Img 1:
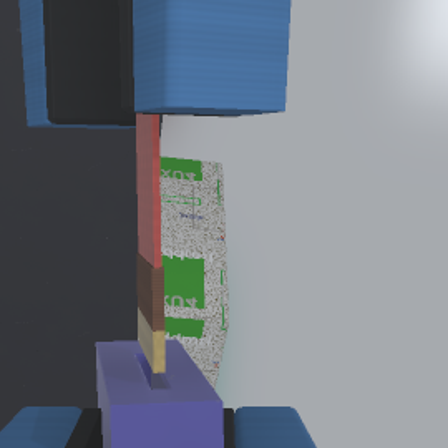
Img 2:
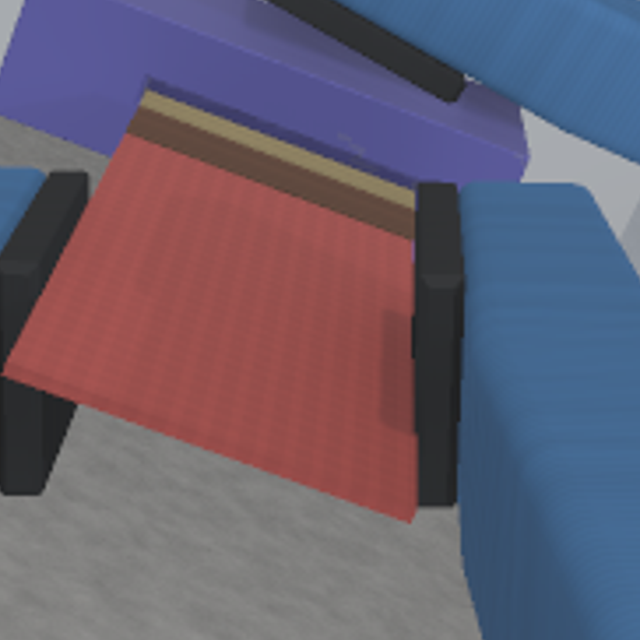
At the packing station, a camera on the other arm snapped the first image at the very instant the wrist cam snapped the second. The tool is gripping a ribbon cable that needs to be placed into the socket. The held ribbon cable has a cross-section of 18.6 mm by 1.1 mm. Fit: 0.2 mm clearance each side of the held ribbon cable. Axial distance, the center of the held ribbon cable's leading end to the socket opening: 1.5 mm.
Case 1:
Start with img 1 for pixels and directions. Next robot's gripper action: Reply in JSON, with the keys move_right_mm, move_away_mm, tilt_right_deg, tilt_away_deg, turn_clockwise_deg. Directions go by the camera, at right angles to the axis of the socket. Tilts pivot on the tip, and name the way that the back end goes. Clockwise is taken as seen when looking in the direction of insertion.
{"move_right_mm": 0.0, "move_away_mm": 0.0, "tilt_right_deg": 0, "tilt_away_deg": 0, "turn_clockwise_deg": 0}
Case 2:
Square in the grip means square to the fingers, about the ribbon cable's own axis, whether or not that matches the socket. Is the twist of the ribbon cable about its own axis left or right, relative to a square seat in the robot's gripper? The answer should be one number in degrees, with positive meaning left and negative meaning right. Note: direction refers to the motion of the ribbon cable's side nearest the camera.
19.8
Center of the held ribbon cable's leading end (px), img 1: (150, 355)
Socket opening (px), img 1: (151, 369)
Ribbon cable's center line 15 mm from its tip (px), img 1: (148, 209)
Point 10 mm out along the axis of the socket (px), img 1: (148, 273)
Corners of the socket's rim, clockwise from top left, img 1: (136, 353), (150, 353), (168, 388), (152, 388)
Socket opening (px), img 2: (280, 142)
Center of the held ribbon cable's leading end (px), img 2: (278, 149)
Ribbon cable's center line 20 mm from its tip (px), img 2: (256, 243)
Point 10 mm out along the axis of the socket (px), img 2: (269, 186)
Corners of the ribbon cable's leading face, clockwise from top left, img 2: (146, 89), (414, 191), (408, 207), (140, 105)
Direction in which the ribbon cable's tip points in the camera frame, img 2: [0.00, -0.26, 0.97]
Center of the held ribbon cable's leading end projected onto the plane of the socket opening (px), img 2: (279, 142)
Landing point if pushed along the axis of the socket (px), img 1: (151, 369)
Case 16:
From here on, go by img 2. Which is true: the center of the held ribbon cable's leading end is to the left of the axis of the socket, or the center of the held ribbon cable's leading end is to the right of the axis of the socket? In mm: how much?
0.0 mm
